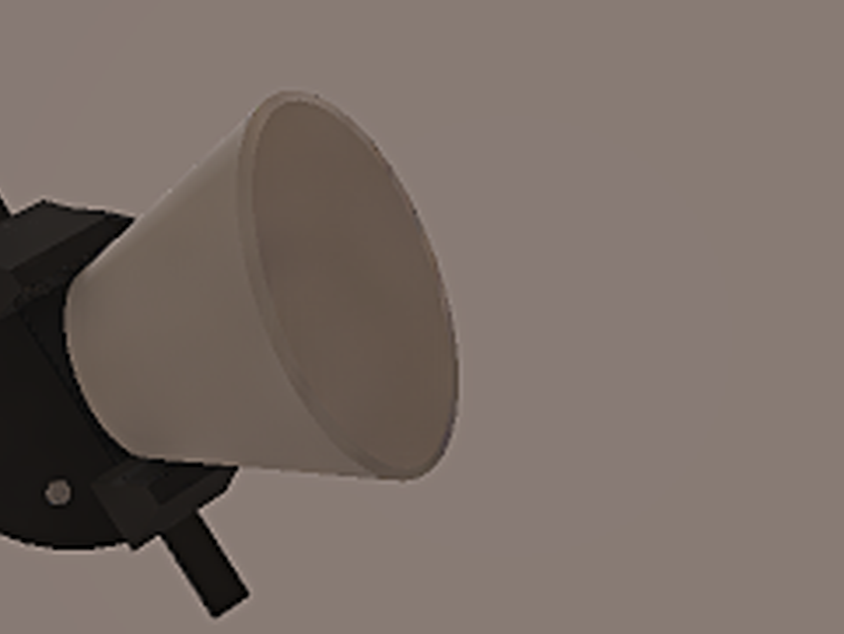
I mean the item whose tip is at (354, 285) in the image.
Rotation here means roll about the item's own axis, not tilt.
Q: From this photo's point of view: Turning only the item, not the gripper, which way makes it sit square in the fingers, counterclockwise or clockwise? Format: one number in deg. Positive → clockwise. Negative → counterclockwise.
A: -11
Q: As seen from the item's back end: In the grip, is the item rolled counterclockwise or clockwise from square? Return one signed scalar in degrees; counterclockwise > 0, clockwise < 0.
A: 11
